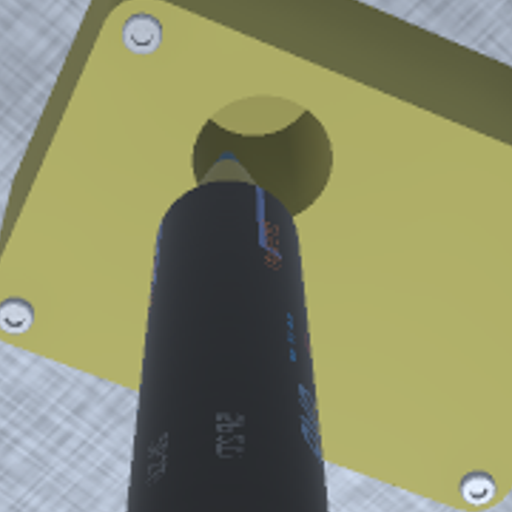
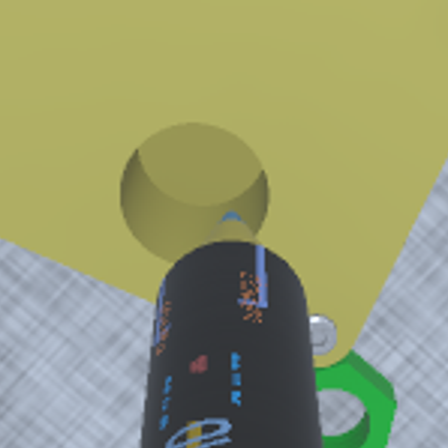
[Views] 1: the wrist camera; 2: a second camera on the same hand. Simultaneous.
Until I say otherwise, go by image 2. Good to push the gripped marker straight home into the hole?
Not yet. Swing the gripped marker's tail end 4.3° toward the top of the picture, pivoting on its leading end. Shift the gripped marker 5 mm left and 2 mm toward the top of the picture. Then push it straight in.
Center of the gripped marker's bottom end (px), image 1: (227, 157)
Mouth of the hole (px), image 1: (262, 160)
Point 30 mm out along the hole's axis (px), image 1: (271, 255)
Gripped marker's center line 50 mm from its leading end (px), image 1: (227, 305)
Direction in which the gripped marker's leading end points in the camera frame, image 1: [0.00, -0.33, 0.94]
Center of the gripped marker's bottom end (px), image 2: (231, 217)
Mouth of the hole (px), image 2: (194, 195)
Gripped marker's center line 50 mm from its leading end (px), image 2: (231, 372)
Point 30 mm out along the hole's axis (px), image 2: (184, 257)
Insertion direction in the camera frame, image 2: [0.02, -0.26, 0.97]
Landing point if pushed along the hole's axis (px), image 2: (231, 210)
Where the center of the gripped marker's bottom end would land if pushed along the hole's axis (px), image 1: (227, 147)
